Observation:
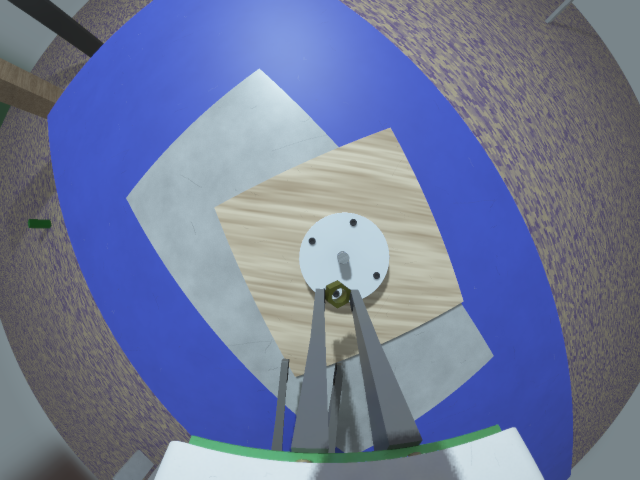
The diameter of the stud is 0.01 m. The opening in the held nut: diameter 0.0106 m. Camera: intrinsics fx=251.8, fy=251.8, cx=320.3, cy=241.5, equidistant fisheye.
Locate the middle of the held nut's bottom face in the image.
x=335, y=292
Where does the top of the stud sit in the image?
x=343, y=258
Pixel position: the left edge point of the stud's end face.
x=337, y=258
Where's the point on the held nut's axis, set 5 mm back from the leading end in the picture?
x=337, y=294
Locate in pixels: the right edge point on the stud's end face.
x=349, y=258
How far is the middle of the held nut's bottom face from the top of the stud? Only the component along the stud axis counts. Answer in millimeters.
Can't tell exactly when looking along the axis: roughly 20 to 41 mm. A side view would settle it.
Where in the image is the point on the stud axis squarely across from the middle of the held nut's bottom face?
x=345, y=261
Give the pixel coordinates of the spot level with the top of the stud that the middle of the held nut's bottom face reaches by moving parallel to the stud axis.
x=334, y=284
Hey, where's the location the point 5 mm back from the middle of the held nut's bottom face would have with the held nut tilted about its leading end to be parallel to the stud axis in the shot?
x=335, y=293
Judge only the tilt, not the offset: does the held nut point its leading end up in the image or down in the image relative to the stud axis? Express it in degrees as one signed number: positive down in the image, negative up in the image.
-6
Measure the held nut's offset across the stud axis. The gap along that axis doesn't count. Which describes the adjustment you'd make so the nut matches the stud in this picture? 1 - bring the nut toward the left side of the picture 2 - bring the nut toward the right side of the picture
2
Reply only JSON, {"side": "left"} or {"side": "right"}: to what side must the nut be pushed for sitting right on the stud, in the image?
{"side": "right"}
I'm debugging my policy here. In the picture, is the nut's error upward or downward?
Downward
